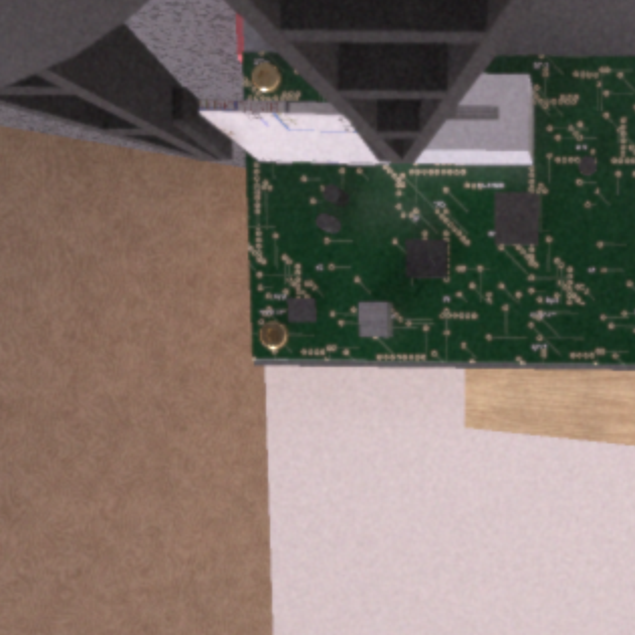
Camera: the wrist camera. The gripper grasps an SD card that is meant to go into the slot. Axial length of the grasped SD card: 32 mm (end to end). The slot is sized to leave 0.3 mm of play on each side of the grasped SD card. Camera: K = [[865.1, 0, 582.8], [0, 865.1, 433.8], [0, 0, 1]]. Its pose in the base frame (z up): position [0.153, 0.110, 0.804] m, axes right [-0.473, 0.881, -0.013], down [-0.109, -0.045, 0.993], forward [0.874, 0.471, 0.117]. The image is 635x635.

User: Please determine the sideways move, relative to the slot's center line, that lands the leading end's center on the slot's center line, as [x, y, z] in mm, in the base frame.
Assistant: [-9.9, 18.1, -9.7]
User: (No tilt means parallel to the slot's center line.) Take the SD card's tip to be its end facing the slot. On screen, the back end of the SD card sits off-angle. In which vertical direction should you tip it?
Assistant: Down
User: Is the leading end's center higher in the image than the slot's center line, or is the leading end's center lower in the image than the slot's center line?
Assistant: Lower
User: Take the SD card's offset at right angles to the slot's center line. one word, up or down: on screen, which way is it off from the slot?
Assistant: down
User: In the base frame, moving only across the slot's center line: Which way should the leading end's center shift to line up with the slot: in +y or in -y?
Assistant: +y
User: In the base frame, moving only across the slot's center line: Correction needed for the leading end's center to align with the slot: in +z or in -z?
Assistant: -z
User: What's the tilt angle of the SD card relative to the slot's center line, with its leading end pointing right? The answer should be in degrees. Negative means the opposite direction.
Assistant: -5
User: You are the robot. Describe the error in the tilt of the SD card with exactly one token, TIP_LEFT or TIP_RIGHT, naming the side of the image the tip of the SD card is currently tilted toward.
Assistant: TIP_LEFT
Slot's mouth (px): (435, 112)
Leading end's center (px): (324, 157)
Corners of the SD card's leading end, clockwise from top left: (260, 150), (387, 154), (387, 165), (260, 161)
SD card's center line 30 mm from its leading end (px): (281, 111)
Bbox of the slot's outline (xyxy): [372, 103, 498, 120]
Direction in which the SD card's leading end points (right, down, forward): [-0.07, -0.07, 0.99]
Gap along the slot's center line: 4 mm
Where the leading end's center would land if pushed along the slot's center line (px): (331, 162)
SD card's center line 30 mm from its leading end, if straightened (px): (266, 119)
